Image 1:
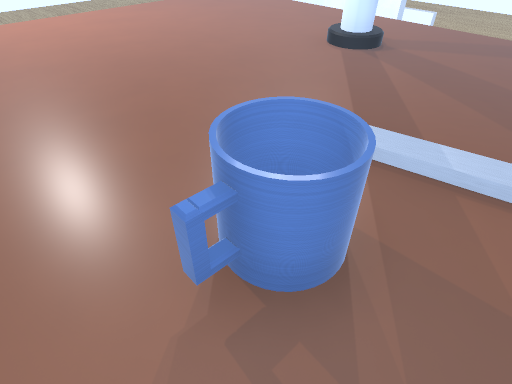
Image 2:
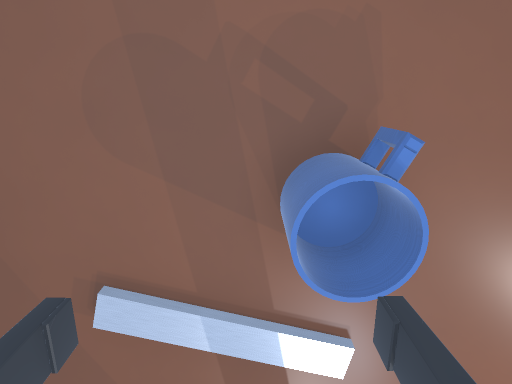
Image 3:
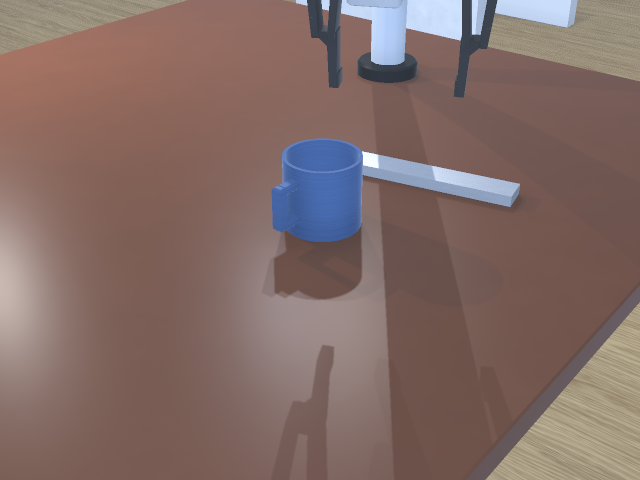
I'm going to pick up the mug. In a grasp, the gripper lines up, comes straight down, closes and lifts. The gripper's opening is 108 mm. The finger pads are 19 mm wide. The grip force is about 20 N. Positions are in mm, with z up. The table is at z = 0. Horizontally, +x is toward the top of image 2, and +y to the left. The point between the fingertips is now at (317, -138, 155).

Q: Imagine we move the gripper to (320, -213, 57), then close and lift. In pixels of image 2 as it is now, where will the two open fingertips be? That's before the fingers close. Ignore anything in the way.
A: (270, 217) and (438, 216)

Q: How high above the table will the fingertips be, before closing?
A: 57 mm

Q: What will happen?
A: It's held firmly, and lifts cleanly.

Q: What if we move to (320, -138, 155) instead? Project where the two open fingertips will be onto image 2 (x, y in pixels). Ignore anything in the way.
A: (74, 311) and (375, 309)
